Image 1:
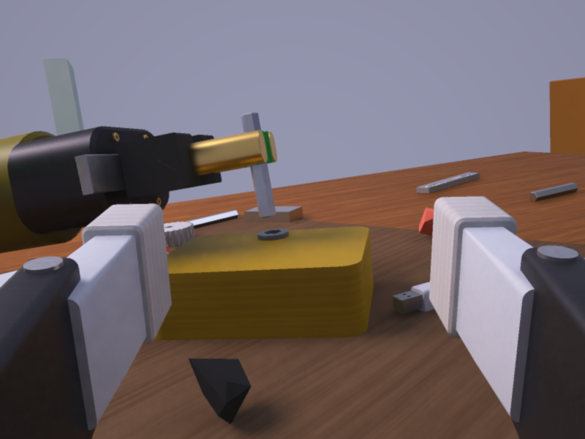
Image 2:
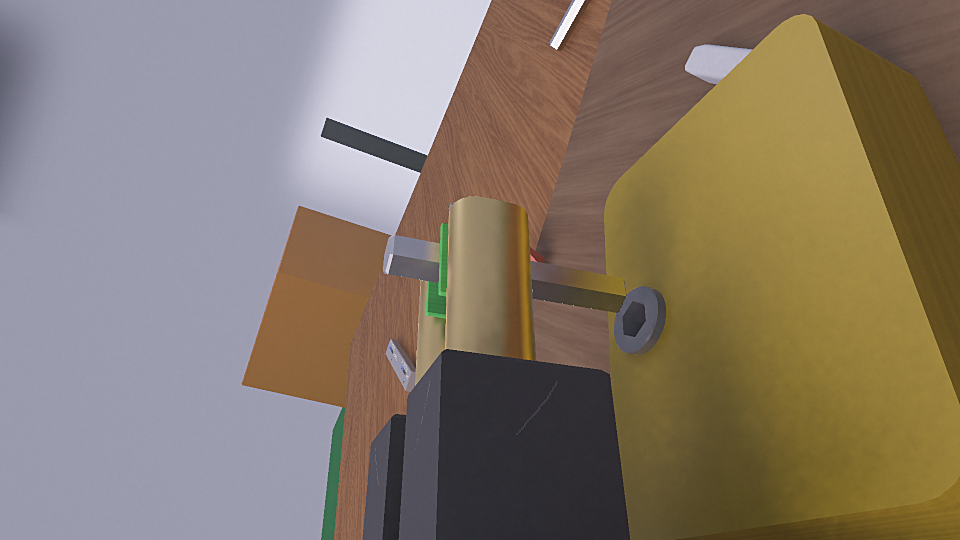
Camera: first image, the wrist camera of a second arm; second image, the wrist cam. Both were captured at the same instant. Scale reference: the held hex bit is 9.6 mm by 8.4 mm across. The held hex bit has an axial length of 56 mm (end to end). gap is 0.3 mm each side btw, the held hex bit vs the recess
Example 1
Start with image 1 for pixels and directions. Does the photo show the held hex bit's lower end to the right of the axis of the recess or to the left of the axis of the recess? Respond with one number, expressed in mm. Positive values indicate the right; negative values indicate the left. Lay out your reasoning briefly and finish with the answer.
Leading end at (268, 216), recess at (272, 231)
Gap along the axis ≈ 10.2 mm
Pushed straight in, it lands at (270, 234)
Its miss has a component of 3.0 px to the left
Scale that way ≈ 1.81 px/mm
Offset = 3.0 / 1.81 = 1.7 mm
Final answer: -1.7
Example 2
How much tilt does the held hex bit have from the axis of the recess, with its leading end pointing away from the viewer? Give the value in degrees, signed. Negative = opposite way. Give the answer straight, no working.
-6
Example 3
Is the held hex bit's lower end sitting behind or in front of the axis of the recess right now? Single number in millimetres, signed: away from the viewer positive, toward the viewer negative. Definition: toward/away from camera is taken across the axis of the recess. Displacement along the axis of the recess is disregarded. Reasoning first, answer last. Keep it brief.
Image 1: leading end at (268, 216), recess at (272, 231)
Image 2: leading end at (617, 295), recess at (633, 318)
Let g be the gap along the axis, d the offset away from image 1's camera, and s the offset to the right in image 1
s ≈ -1.7 mm
In image 1 it looks 8.5 mm out along the axis: 0.98 g + 0.21 d = 8.5
In image 2 it looks -4.1 mm across the axis (down is positive): 0.76 d - 0.65 s = -4.1
Solving: g = 10.1 mm, d = -6.8 mm
Final answer: -6.8
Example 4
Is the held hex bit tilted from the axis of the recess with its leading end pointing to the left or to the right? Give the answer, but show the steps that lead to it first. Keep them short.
Leading end at (268, 216)
50 mm back along its center line: (251, 125)
If it were straight, that would be at (257, 123)
The difference has a component of 6.3 px to the left
At about 1.89 px/mm, that's 6.3 / 1.89 = 3.3 mm
Its rear end leans asin(3.3 / 50) = 4° that way, so its leading end points to the right
Final answer: Right
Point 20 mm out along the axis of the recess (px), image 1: (268, 196)
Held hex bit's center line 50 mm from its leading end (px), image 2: (414, 259)
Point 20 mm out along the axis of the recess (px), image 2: (566, 297)
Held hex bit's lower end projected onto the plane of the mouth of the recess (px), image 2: (651, 306)
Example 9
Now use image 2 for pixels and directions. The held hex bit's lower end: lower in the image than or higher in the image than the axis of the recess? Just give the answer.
Higher
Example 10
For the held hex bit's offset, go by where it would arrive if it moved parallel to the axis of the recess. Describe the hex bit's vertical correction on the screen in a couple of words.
Move it down
